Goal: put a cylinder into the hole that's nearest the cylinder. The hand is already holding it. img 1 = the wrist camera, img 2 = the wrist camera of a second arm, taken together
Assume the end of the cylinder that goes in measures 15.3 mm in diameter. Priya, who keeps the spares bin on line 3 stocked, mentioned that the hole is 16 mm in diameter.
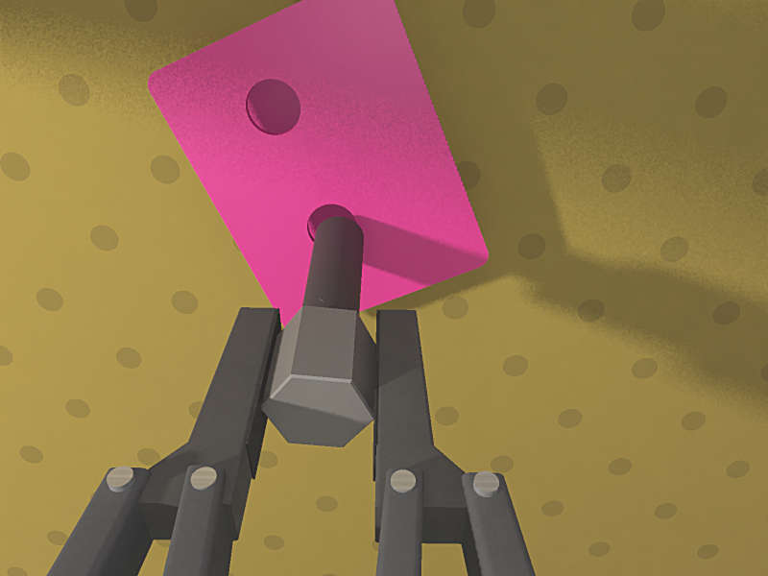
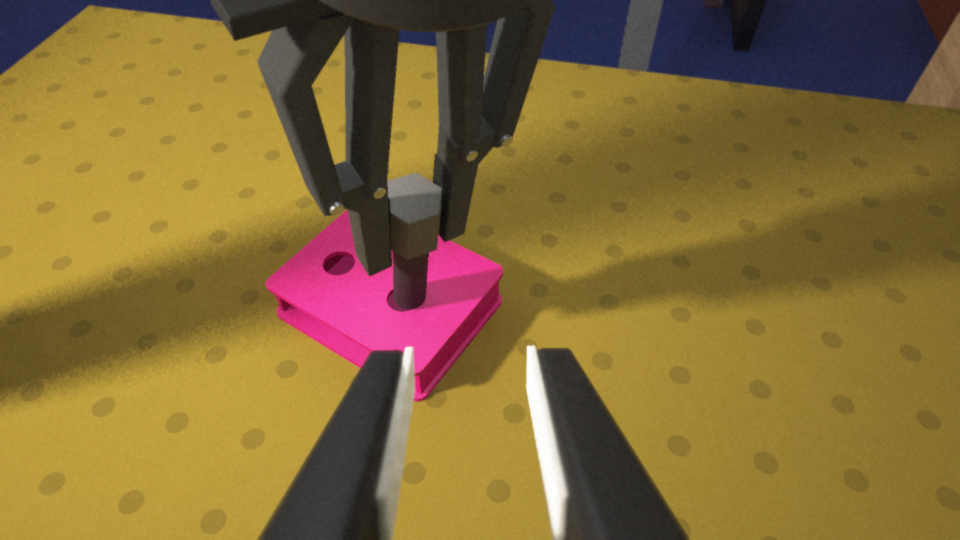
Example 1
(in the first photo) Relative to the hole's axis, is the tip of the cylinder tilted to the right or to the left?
Left
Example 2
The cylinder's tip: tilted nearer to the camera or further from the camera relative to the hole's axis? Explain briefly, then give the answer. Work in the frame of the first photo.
If it were straight, the cylinder would be seen about 22° from end-on
It's seen about 32° from end-on
Its rear end leans 32 - 22 = 10° further from the camera, so its tip points nearer to the camera
So: Nearer
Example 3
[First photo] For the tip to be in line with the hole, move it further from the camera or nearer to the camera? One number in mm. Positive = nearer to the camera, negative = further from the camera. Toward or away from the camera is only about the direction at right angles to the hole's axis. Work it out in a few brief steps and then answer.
The first photo: tip at [339, 237], hole at [332, 227]
The second photo: tip at [409, 295], hole at [403, 298]
Let g be the gap along the axis, d the offset away from the first photo's camera, and s the offset to the right in the first photo
s ≈ 2.9 mm
In the first photo it looks 2.4 mm out along the axis: 0.37 g + 0.93 d - 0.02 s = 2.4
In the second photo it looks 1.1 mm out along the axis: 0.63 g - 0.77 d + 0.13 s = 1.1
Solving: g = 2.9 mm, d = 1.5 mm
So: 1.5
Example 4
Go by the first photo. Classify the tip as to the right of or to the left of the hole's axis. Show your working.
Tip at [339, 237], hole at [332, 227]
Gap along the axis ≈ 2.9 mm
Pushed straight in, it lands at [340, 234]
Its miss has a component of 9.3 px to the right
Scale that way ≈ 3.15 px/mm
Offset = 9.3 / 3.15 = 3.0 mm
So: Right
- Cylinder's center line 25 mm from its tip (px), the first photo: [333, 284]
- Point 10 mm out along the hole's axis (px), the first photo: [329, 239]
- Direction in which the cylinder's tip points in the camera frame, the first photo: [0.01, -0.60, 0.80]
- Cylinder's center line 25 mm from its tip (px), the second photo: [410, 266]
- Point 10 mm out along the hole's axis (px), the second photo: [401, 284]
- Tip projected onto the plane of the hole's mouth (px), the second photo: [410, 298]
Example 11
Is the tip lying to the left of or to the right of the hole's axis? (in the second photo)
Right
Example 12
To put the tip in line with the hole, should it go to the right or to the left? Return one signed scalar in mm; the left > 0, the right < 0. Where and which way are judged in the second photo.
3.1
